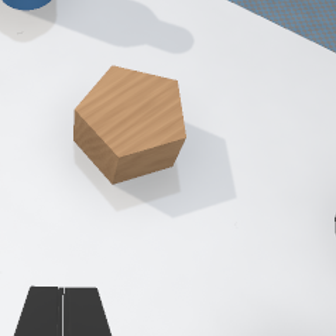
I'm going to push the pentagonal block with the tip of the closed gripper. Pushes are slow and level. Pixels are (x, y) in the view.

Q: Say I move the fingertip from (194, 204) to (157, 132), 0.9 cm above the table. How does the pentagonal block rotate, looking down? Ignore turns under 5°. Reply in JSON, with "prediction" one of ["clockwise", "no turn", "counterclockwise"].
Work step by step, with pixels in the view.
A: In the view, it goes mostly up.
The center of mass is at (129, 125). Projected to the push's height, it's at (127, 133).
The push's line passes right of the center of mass.
Pushing up, right of the center of mass, turns it counterclockwise.
Answer: {"prediction": "counterclockwise"}
